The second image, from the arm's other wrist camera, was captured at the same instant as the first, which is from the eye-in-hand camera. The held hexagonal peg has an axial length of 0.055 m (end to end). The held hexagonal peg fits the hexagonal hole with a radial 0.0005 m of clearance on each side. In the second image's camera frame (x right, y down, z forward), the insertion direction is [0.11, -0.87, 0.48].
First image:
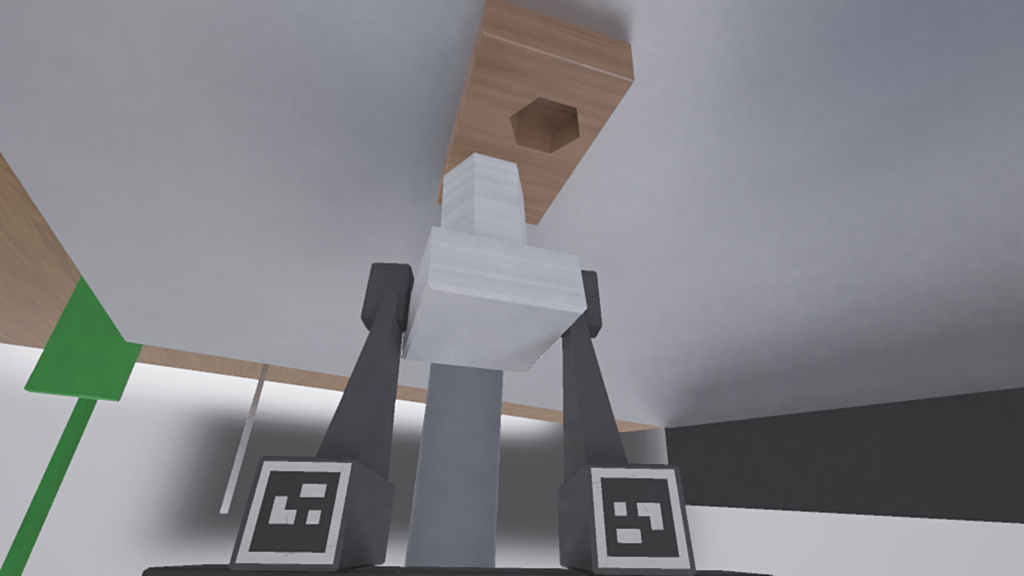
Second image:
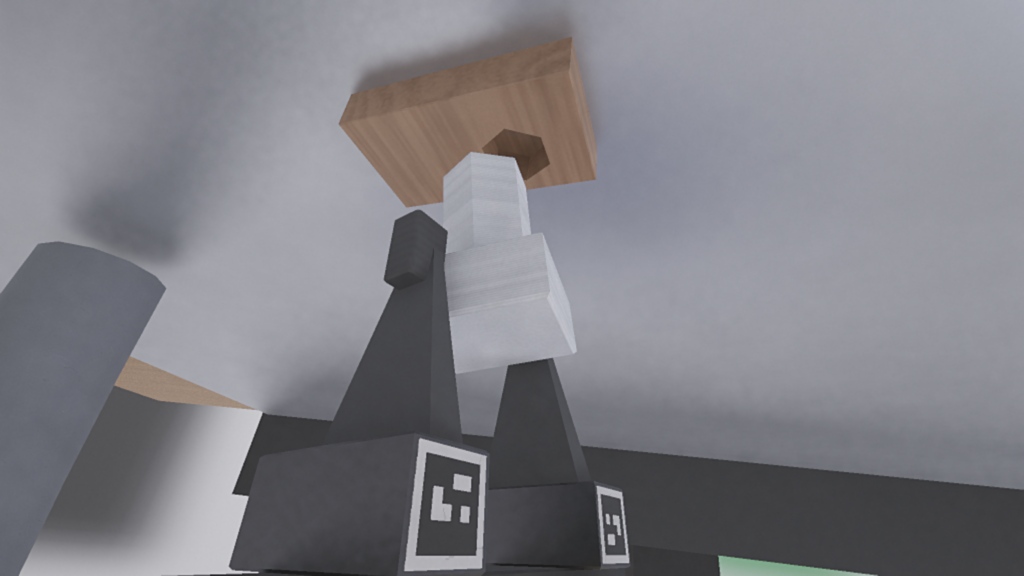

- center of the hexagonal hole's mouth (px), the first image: [545, 127]
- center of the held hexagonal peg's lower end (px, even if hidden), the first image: [484, 183]
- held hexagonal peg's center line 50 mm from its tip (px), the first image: [486, 321]
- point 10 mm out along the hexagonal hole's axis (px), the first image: [545, 149]
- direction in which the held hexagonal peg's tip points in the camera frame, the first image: [-0.05, -0.83, 0.56]
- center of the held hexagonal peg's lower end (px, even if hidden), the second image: [485, 179]
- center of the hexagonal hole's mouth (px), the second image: [516, 156]
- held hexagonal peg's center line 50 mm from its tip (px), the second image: [493, 324]
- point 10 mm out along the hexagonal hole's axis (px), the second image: [513, 175]
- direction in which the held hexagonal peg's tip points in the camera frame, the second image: [-0.07, -0.86, 0.50]
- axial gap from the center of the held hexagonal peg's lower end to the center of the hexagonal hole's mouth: 0.0301 m
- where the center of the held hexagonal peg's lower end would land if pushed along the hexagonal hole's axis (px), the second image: [497, 113]
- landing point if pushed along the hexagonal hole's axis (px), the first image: [490, 112]

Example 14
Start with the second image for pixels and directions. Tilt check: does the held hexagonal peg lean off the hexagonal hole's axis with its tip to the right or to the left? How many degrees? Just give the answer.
left, 10°

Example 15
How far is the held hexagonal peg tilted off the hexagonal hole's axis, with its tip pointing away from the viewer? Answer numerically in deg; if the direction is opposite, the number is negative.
3

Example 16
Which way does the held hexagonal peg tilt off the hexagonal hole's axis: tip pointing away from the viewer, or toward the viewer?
away

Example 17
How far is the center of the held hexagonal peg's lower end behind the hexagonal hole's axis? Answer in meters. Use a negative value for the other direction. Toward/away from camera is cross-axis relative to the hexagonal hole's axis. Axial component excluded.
-0.0179

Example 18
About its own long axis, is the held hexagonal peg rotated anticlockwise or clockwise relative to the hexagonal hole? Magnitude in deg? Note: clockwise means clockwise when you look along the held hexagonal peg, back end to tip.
clockwise, 3°

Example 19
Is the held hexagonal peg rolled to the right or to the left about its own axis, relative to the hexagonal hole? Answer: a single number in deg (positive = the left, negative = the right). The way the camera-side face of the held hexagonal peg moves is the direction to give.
-3
